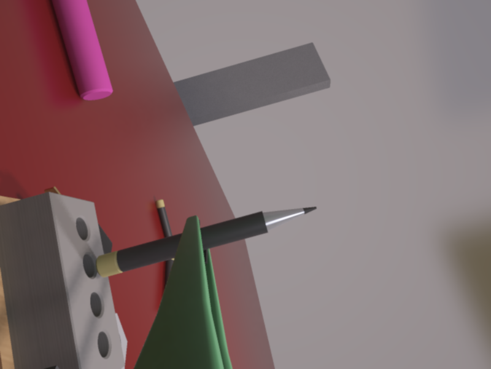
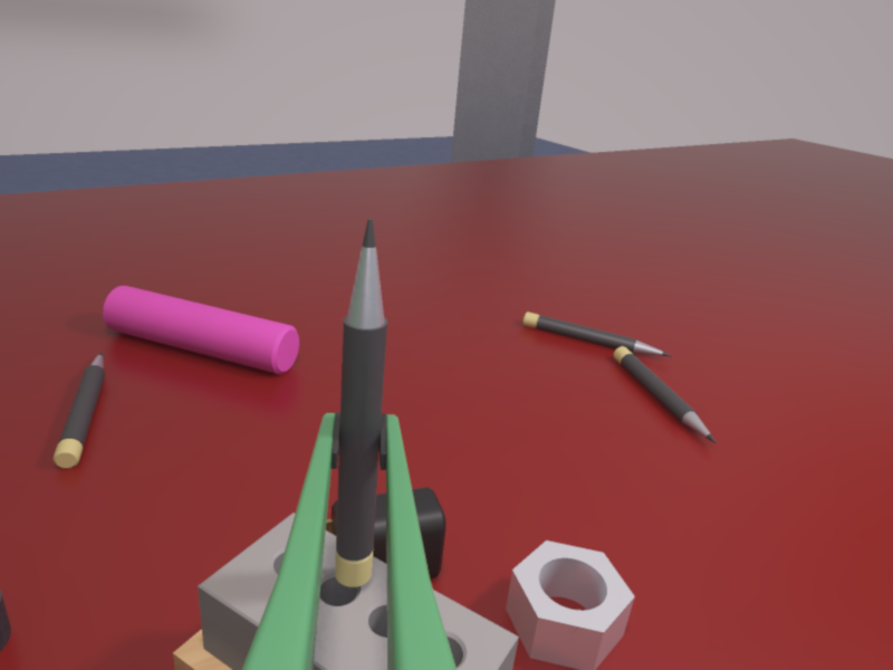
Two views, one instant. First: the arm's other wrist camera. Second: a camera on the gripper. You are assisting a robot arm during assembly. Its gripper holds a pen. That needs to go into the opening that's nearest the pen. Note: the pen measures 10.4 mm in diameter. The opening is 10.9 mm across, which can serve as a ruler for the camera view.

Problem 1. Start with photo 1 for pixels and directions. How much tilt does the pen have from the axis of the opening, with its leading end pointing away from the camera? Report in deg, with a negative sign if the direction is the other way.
-1

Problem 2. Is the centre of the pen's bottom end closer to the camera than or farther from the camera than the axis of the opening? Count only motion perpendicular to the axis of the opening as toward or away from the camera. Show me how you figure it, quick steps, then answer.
Photo 1: leading end at (100, 266), opening at (90, 265)
Photo 2: leading end at (353, 575), opening at (338, 588)
Let g be the gap along the axis, d the offset away from photo 1's camera, and s the offset downward in photo 1
s ≈ 1.8 mm
In photo 1 it looks 3.9 mm out along the axis: 0.89 g + 0.45 d = 3.9
In photo 2 it looks 4.1 mm across the axis (right is positive): 0.57 d + 0.82 s = 4.1
Solving: g = 2.1 mm, d = 4.6 mm
Answer: Farther
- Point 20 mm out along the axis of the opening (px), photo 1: (131, 254)
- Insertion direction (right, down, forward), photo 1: [-0.96, 0.27, 0.03]
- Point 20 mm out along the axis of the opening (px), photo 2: (339, 534)
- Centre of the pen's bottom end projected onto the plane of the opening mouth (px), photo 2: (353, 581)
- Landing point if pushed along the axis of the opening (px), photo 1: (95, 268)
